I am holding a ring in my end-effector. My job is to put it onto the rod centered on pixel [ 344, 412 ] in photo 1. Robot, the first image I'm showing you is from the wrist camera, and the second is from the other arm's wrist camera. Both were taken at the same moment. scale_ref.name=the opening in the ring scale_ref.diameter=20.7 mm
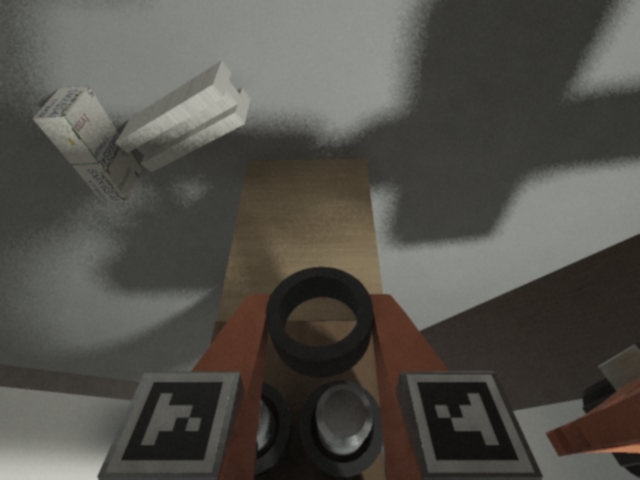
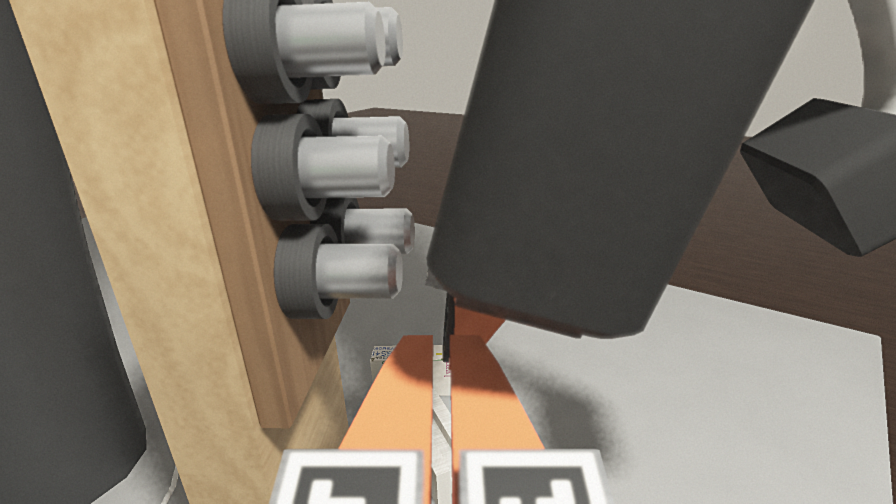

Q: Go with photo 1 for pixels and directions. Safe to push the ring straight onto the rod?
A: No. Tilt the ring's rear end 2.8° to the right and 6.7° toward the bottom of the picture, pivoting on its leading end. Move the ring 6.1 mm to the right and 19.2 mm toward the bottom of the picture. Then push it straight on.
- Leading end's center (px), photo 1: (321, 328)
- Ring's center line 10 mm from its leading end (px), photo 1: (319, 309)
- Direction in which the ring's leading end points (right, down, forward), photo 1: [0.07, 0.69, 0.72]
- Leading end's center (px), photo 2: (445, 317)
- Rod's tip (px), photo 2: (399, 271)
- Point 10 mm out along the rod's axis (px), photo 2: (434, 271)
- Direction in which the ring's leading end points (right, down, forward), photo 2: [-1.00, -0.08, -0.01]
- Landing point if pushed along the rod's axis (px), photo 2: (406, 316)
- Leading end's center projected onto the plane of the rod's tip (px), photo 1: (322, 344)
